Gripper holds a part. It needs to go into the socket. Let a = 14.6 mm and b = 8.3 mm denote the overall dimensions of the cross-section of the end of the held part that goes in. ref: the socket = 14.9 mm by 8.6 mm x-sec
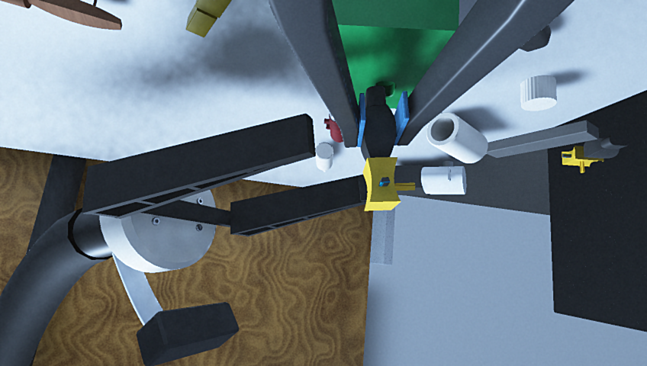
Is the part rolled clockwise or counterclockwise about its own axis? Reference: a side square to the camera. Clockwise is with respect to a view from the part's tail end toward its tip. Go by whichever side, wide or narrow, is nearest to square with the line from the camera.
Clockwise
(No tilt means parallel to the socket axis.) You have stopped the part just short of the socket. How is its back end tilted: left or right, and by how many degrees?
Right, 7°
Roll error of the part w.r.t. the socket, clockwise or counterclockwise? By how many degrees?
Clockwise, 1 degree
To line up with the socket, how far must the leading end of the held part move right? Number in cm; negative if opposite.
0.43
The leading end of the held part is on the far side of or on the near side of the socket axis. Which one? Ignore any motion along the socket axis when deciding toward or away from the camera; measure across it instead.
Near side
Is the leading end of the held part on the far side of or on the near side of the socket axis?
Near side
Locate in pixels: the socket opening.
[384, 89]
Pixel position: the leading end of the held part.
[374, 93]
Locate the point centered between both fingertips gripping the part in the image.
[376, 135]
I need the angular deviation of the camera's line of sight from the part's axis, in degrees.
63 degrees
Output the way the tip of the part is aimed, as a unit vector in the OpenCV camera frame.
[-0.02, -0.98, 0.22]
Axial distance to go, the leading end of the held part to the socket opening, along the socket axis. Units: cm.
0.28 cm
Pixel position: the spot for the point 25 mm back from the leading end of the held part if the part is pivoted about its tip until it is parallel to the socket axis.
[370, 147]
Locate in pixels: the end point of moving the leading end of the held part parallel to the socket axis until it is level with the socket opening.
[374, 87]
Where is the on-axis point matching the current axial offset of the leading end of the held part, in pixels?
[384, 95]
